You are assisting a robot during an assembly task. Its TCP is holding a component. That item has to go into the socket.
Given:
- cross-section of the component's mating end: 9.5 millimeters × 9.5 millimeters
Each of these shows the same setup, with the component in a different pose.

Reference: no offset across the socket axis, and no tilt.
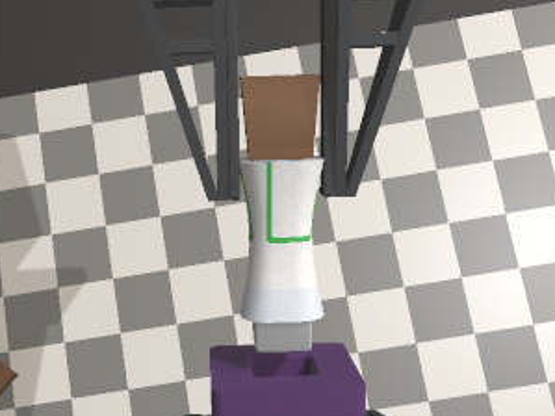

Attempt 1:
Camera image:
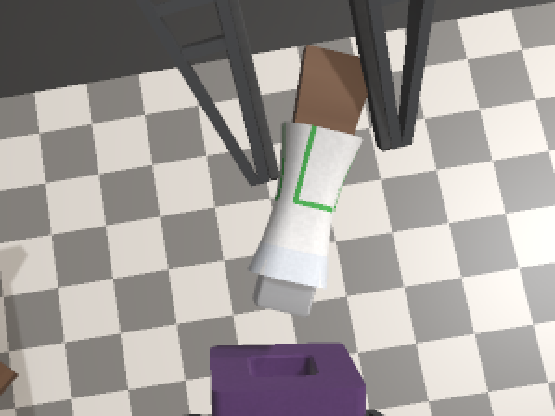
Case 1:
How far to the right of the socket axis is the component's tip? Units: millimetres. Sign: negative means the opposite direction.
-0.3
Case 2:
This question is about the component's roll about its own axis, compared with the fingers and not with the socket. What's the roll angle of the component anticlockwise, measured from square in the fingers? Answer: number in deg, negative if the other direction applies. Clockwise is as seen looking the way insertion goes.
+4
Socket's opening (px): (281, 365)
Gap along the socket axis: 8.8 mm

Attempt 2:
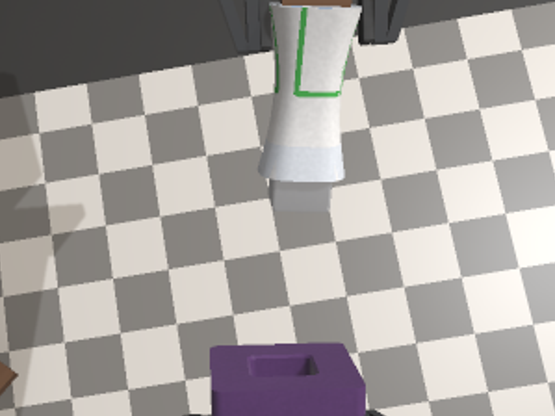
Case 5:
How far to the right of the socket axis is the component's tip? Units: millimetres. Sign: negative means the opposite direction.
+2.9
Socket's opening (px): (281, 365)
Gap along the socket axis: 28.0 mm

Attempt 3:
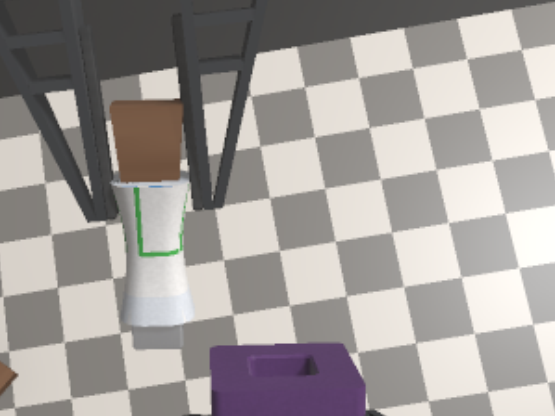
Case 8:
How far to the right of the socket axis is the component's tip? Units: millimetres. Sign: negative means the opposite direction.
-22.4
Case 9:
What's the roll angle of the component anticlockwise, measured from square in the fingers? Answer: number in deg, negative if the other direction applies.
-1
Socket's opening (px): (281, 365)
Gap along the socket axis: 0.9 mm

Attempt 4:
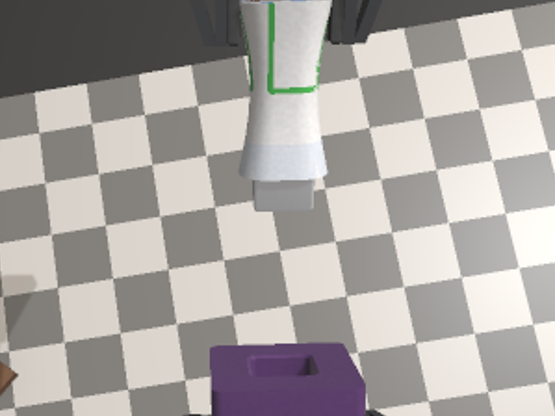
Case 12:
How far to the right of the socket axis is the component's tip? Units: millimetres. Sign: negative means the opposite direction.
+0.3
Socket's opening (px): (281, 365)
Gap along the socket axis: 28.6 mm

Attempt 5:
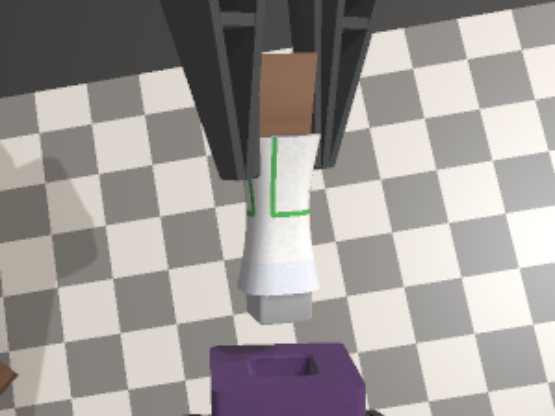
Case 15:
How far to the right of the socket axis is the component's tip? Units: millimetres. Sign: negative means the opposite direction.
-0.5
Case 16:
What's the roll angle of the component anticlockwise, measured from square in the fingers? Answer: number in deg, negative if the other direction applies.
-30
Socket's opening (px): (281, 365)
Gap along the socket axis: 7.4 mm

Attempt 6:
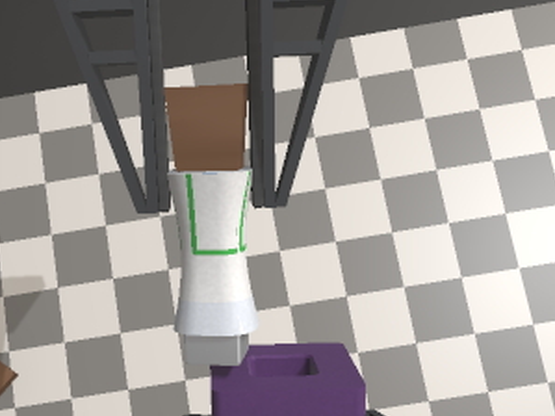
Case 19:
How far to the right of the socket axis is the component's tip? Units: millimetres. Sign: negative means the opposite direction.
-11.1
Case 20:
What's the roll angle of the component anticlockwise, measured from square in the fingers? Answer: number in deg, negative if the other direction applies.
-12
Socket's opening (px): (281, 365)
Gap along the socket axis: 2.7 mm

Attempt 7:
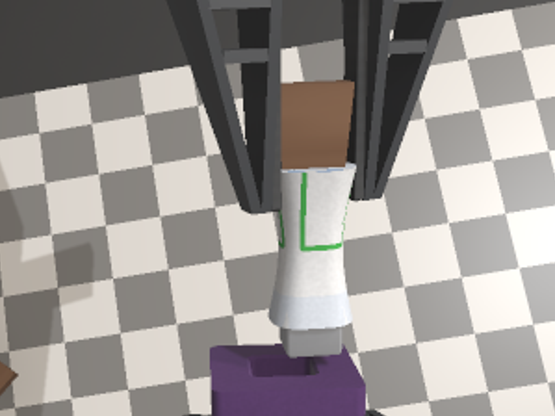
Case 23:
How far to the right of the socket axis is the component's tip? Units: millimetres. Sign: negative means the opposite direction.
+4.9
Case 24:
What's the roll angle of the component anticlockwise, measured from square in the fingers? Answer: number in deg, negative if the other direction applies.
-18
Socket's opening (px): (281, 365)
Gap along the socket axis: 2.7 mm
